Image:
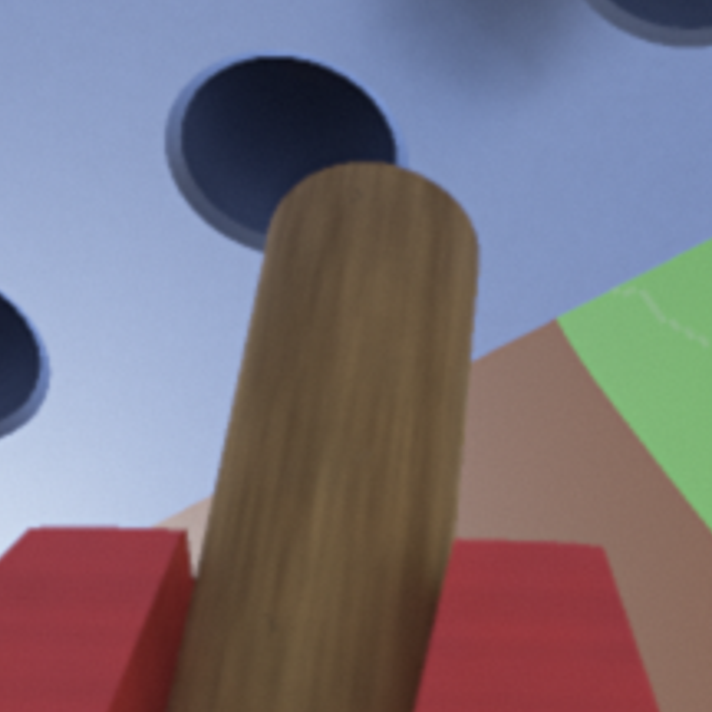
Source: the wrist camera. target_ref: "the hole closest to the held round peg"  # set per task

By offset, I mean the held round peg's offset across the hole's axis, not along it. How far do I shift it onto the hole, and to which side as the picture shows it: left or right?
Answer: 5 mm to the left
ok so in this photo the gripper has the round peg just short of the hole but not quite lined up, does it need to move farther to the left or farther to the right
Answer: farther to the left
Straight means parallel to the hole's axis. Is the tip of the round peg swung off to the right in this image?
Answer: No.
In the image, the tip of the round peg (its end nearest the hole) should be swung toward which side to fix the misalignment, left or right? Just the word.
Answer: right
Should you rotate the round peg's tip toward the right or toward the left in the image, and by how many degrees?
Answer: Toward the right, 3°
